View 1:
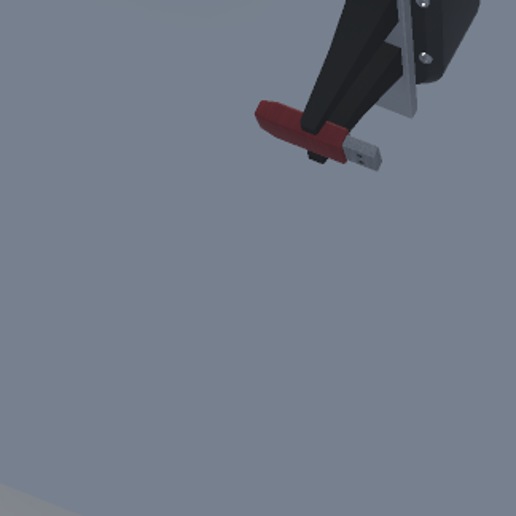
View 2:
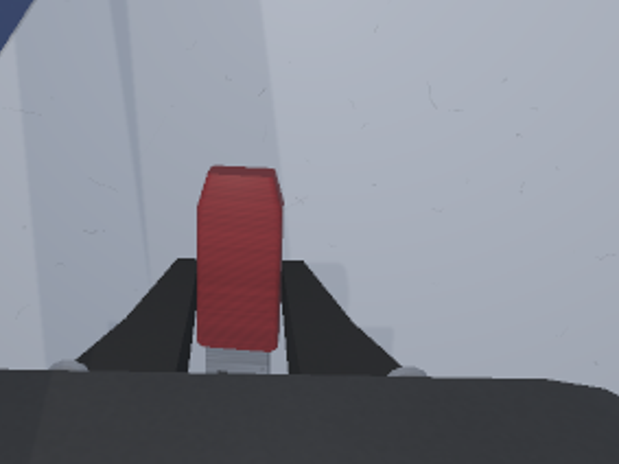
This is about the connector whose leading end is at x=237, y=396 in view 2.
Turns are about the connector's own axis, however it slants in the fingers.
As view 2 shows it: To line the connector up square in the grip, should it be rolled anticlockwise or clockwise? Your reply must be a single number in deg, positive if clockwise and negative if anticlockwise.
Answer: -7

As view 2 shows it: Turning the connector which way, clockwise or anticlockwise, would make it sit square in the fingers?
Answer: anticlockwise

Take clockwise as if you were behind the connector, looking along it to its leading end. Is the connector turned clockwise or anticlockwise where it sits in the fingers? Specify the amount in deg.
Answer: 7° clockwise
